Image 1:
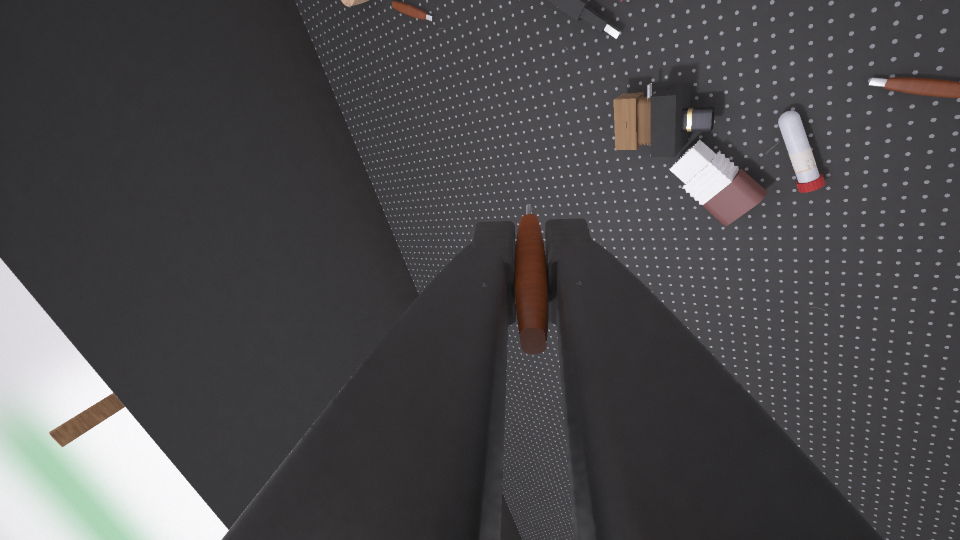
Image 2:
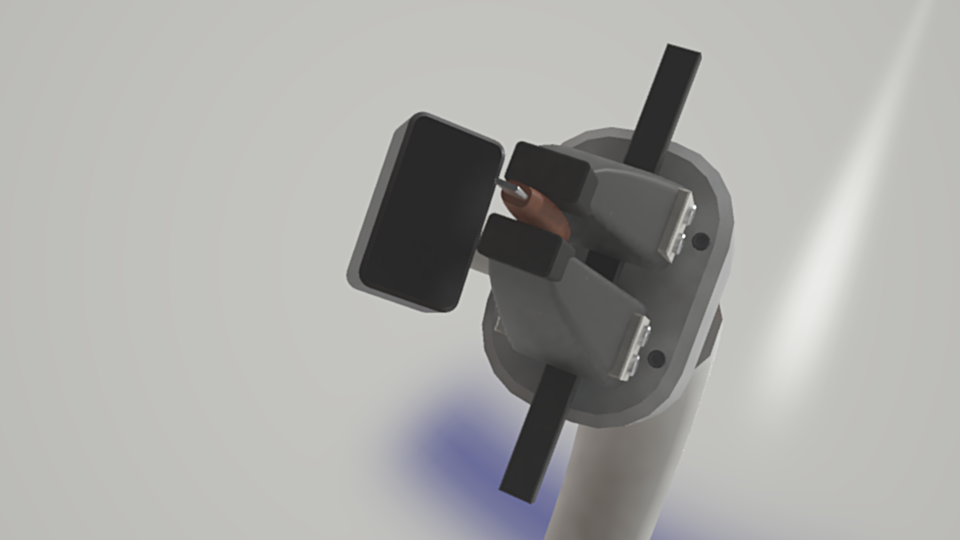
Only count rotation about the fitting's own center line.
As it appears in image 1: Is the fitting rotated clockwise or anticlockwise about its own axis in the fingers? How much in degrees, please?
anticlockwise, 4 degrees
